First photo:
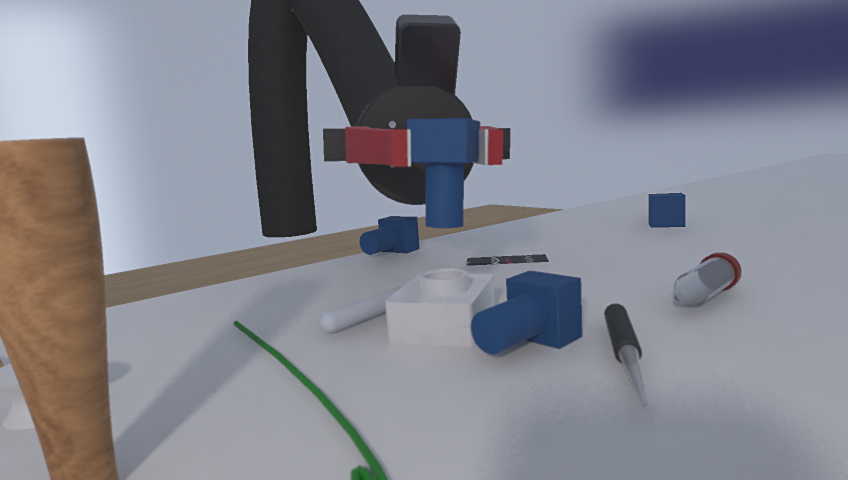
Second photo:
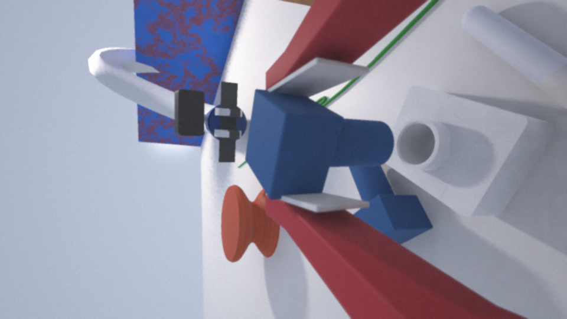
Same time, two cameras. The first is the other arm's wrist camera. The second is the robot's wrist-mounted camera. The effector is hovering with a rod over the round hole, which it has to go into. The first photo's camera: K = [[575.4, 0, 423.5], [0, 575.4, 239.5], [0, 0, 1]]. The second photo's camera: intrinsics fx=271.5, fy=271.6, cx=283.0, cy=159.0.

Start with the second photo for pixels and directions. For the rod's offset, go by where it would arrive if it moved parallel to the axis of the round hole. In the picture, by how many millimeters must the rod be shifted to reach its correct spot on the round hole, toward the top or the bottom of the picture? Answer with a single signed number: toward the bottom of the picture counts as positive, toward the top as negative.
-2 mm
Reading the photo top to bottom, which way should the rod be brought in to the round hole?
Toward the top
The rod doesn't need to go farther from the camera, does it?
Yes, it does.
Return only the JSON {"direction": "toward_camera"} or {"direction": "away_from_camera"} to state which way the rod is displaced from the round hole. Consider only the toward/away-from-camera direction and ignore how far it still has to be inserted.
{"direction": "toward_camera"}
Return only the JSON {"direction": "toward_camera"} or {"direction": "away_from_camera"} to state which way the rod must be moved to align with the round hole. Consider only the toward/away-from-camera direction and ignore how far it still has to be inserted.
{"direction": "away_from_camera"}
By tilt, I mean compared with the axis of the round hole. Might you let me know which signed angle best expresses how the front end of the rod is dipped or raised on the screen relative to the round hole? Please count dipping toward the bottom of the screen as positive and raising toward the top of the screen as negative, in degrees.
-4°
